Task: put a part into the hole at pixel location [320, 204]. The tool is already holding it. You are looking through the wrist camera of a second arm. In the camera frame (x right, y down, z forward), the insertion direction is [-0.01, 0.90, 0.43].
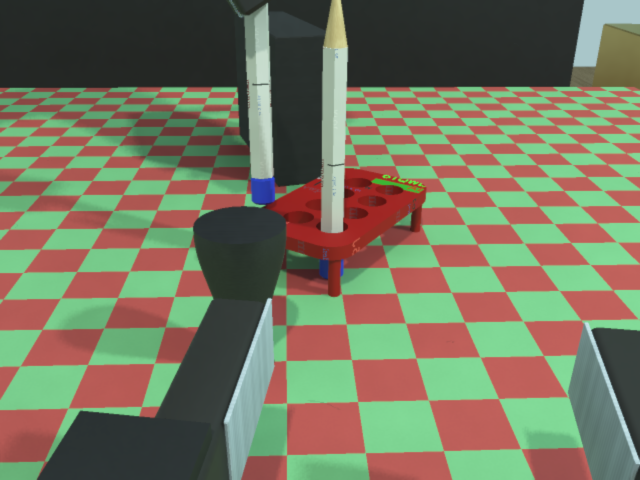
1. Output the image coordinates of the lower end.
(263, 202)
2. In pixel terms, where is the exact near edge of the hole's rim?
(320, 210)
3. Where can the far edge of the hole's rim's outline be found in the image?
(319, 199)
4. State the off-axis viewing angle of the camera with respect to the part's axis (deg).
74.3°
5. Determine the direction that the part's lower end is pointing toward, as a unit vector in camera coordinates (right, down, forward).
[0.01, 0.95, 0.33]
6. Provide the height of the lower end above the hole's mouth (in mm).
2.4 mm
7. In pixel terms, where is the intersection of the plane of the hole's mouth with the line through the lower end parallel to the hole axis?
(263, 207)
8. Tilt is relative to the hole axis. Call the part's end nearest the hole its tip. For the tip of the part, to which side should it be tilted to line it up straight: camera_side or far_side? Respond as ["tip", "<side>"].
["tip", "far_side"]
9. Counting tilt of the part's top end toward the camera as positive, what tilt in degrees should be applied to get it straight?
6.5°
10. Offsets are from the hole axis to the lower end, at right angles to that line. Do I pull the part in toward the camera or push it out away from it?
Push it out away from the camera, 2.8 mm.
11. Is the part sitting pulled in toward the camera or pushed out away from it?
Pulled in toward the camera, 2.8 mm.
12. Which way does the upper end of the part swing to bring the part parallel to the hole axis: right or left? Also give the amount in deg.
right, 0.8°
